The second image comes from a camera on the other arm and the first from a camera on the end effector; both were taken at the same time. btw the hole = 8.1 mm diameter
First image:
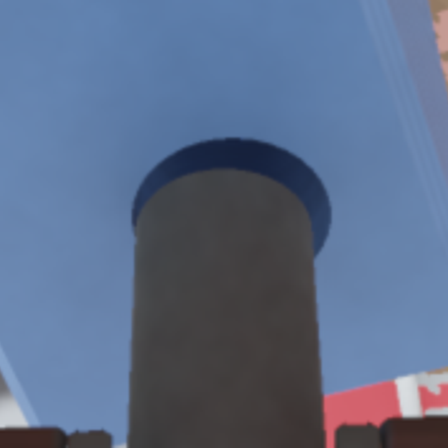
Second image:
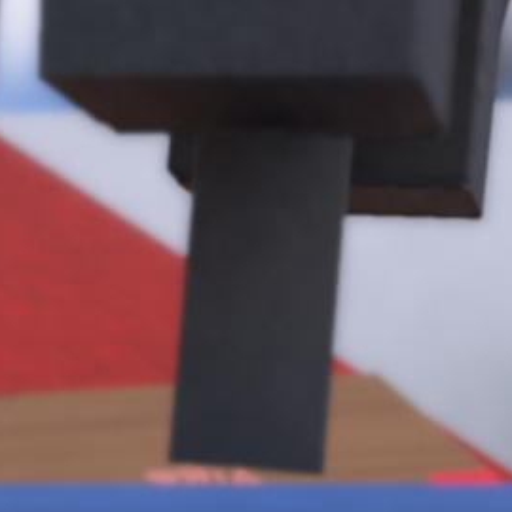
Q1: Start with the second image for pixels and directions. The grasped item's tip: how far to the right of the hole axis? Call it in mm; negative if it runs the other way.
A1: 0
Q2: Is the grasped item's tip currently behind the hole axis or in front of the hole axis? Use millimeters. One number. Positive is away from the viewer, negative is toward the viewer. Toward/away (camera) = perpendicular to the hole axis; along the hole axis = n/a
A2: 0
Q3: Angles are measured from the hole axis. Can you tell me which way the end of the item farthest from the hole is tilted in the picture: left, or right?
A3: Right
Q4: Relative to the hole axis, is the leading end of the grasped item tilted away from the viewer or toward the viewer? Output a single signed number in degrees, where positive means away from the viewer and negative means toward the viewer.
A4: +1.8
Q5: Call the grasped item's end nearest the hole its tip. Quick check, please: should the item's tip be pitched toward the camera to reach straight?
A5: Yes
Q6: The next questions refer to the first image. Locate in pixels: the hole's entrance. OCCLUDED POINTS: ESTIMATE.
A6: (231, 218)
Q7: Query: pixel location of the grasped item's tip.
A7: (223, 233)
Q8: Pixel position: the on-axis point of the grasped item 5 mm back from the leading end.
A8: (225, 332)
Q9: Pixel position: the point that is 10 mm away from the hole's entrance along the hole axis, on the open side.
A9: (237, 406)
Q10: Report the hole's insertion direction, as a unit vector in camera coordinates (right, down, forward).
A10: [-0.01, -0.48, 0.88]
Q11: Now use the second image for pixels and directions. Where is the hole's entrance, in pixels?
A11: (245, 488)
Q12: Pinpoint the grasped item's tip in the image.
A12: (245, 469)
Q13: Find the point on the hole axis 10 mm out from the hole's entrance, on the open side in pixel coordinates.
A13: (245, 268)
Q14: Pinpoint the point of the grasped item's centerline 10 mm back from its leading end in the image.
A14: (264, 248)
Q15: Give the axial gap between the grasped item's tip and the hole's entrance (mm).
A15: 1 mm
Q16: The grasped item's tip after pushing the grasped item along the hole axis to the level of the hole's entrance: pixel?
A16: (245, 488)
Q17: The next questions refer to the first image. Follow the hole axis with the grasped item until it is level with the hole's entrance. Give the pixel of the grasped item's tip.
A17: (223, 219)
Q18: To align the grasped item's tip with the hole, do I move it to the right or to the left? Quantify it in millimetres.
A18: 0 mm
